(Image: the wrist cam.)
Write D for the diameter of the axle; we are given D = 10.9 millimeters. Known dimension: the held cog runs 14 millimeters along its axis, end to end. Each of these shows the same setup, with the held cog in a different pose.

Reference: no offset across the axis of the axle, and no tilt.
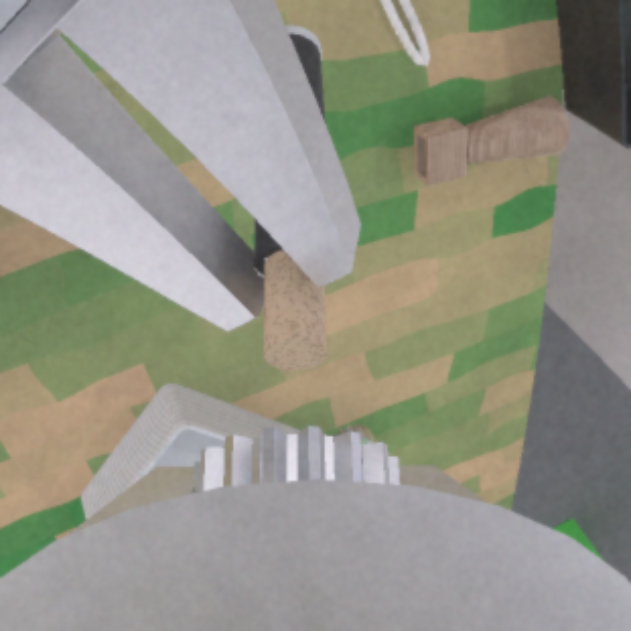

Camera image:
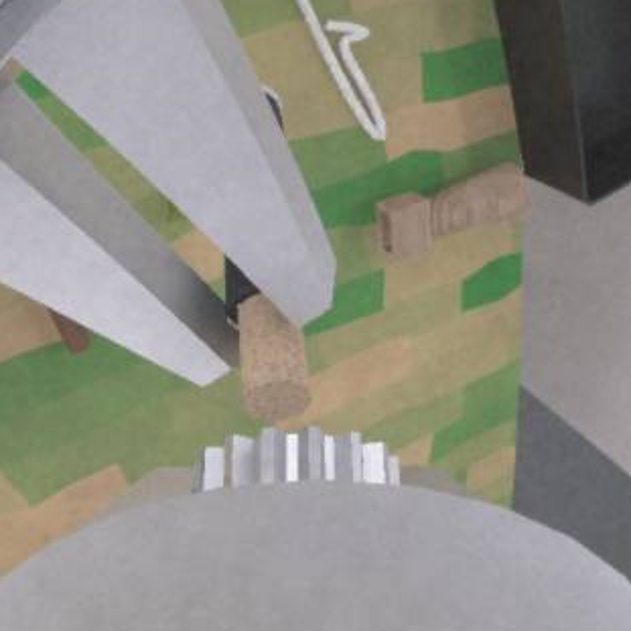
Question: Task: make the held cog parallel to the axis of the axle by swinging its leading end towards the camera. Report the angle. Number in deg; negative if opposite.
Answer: -8.5
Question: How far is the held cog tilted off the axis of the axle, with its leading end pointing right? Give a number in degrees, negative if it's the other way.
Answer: 5.0
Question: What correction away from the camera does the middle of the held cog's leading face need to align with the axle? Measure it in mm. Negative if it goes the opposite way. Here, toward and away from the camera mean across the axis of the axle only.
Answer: -6
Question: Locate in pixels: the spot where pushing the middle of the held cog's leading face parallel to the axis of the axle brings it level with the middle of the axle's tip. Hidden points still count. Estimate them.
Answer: (291, 421)

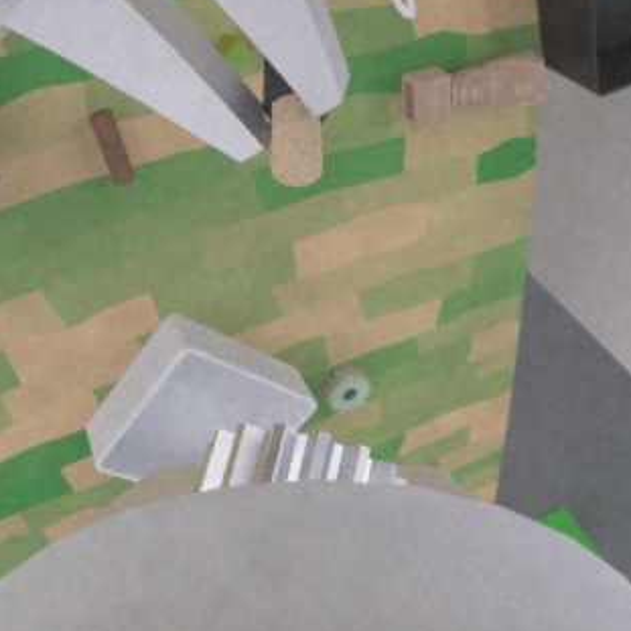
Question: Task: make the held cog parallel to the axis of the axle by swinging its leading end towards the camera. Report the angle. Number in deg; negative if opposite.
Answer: -0.3
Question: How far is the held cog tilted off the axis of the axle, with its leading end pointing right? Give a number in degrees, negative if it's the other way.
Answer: 13.5
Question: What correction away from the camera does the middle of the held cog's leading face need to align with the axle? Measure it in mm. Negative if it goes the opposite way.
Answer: 2
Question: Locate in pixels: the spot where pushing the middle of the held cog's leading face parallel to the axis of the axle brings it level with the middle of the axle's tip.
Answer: (299, 161)

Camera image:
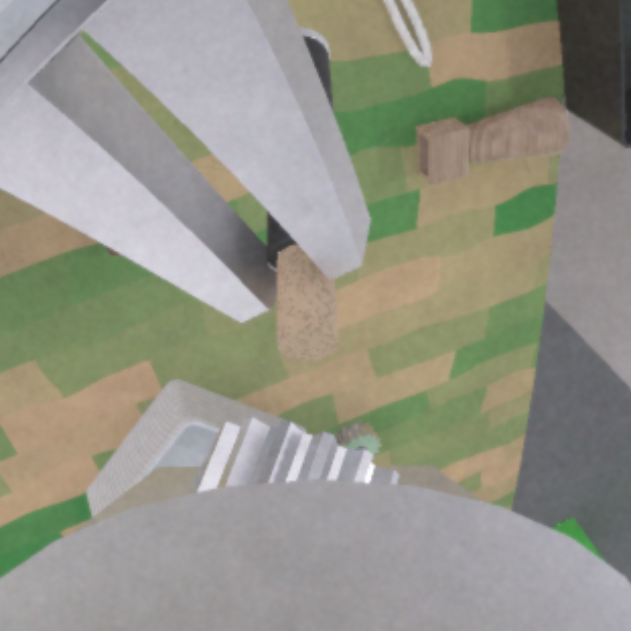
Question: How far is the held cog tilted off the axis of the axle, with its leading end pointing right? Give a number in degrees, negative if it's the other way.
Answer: 19.2
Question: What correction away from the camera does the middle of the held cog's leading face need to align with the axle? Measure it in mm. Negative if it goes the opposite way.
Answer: 3
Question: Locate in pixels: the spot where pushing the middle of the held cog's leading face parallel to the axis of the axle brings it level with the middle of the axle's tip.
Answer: (307, 335)
